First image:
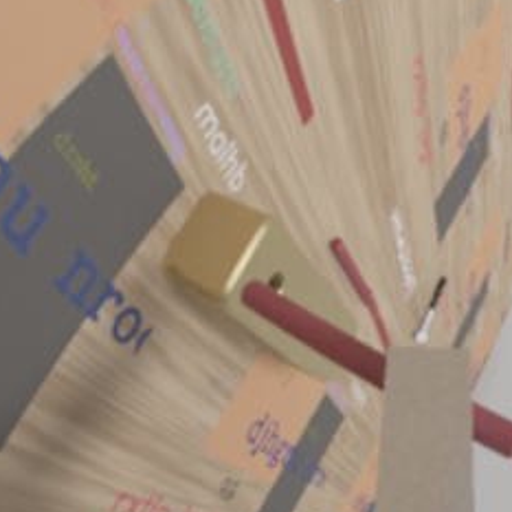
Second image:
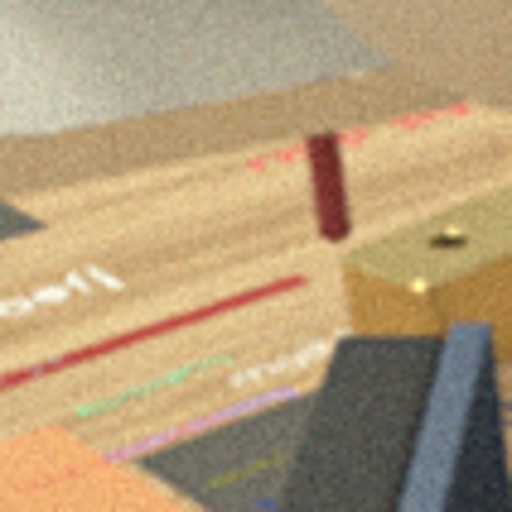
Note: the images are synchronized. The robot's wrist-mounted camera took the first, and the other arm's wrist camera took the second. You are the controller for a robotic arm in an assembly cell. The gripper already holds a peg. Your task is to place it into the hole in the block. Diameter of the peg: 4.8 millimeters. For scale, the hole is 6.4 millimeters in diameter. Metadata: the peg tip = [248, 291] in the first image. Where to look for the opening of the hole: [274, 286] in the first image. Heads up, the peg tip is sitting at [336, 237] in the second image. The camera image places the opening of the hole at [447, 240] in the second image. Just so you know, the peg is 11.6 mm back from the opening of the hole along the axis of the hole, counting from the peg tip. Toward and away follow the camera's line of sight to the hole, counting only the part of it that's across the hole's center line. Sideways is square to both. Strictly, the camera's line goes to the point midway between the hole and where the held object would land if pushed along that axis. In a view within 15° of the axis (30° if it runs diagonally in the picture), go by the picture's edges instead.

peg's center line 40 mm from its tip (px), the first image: [464, 416]
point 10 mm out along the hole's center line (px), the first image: [313, 304]
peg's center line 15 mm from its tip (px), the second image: [322, 143]
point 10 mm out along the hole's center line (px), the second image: [440, 181]
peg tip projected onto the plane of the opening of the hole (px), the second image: [347, 310]
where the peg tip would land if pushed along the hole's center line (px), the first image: [197, 264]
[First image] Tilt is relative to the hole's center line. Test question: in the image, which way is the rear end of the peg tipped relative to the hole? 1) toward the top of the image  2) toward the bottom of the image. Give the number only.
2
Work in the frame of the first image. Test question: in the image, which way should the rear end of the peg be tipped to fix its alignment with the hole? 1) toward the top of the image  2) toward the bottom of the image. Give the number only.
1
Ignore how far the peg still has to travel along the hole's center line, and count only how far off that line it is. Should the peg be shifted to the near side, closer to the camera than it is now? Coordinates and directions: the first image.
No
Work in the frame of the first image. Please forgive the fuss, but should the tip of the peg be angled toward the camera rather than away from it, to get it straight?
Yes
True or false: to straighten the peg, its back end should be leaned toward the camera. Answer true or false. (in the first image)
false
